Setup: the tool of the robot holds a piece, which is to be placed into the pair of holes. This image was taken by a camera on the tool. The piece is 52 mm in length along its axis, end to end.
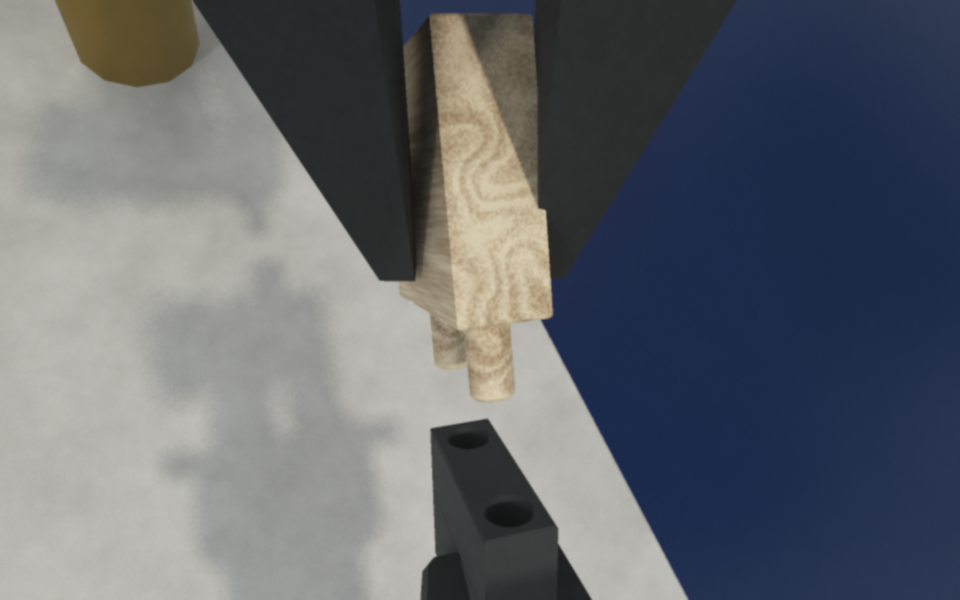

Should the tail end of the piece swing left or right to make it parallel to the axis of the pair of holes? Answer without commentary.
Right

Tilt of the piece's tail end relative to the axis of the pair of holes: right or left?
Left

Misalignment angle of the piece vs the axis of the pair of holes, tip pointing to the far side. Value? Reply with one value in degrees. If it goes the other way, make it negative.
-11.0

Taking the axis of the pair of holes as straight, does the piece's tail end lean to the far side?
Yes

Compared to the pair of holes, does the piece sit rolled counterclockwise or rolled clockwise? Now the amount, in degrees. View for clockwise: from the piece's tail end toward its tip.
1.3° counterclockwise

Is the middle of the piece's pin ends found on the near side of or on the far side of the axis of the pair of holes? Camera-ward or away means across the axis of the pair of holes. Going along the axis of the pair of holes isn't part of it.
Far side

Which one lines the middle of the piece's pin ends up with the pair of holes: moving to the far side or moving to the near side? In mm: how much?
5 mm to the near side

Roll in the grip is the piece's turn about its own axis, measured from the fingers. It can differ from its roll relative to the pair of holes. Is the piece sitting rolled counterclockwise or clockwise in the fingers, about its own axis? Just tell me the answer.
Counterclockwise

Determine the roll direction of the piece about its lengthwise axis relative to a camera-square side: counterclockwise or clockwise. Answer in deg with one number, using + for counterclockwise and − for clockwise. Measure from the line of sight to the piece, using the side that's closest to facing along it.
16.0

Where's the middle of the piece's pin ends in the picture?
[471, 379]

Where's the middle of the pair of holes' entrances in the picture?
[486, 470]

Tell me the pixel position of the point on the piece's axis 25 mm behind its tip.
[458, 226]

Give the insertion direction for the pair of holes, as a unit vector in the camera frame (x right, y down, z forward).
[0.01, 0.94, 0.33]

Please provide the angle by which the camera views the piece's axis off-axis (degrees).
74.2

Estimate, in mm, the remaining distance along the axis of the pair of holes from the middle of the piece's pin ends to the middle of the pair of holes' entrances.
14 mm

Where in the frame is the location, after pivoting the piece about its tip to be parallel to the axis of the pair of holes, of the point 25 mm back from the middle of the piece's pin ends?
[468, 230]

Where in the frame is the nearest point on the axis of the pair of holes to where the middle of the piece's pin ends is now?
[486, 394]

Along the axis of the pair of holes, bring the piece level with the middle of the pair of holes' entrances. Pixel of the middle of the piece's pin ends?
[472, 453]
